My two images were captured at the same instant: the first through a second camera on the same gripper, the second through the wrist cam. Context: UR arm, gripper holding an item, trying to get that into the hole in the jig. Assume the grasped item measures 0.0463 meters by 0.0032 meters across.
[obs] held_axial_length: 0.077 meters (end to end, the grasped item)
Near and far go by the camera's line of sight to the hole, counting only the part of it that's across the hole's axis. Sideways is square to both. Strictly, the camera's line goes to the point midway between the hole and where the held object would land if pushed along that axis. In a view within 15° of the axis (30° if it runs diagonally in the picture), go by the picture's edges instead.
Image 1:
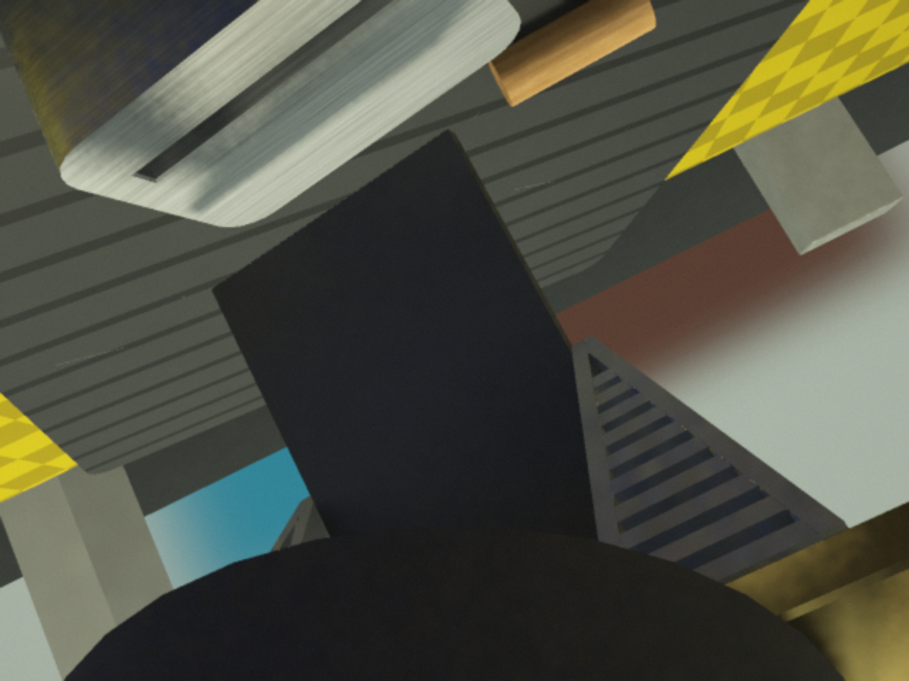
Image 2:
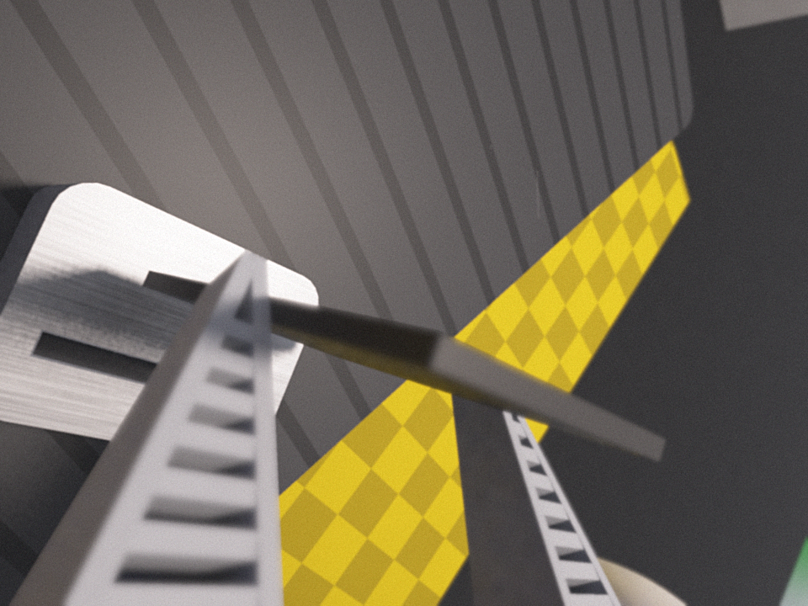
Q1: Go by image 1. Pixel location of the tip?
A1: (328, 213)
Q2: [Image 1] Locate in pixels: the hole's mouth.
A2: (272, 82)
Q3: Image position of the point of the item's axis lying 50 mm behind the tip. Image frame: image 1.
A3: (478, 505)
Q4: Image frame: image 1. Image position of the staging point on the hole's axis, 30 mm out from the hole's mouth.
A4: (366, 271)
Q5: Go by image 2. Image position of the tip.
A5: (253, 318)
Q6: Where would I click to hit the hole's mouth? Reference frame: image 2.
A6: (161, 376)
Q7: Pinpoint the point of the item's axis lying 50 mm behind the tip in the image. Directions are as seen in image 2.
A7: (411, 364)
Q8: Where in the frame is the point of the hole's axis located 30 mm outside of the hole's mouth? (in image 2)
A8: (214, 420)
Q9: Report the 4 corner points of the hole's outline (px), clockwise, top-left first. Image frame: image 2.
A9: (43, 331), (261, 393), (254, 411), (32, 354)
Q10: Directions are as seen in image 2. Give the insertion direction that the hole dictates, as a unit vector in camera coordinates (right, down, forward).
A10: [-0.63, -0.15, 0.76]
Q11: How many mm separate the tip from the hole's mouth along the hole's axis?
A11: 12.2 mm
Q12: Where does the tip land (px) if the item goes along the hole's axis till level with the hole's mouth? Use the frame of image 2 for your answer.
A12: (230, 309)
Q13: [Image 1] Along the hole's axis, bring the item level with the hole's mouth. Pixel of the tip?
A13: (296, 148)
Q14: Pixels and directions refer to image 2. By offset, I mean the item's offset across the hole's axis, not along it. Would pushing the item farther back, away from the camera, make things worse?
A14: Yes
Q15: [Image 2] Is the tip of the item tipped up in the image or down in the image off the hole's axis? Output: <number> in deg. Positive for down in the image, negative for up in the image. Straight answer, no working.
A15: 3
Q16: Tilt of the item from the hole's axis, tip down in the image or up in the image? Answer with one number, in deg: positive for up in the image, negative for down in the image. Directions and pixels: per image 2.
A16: -3
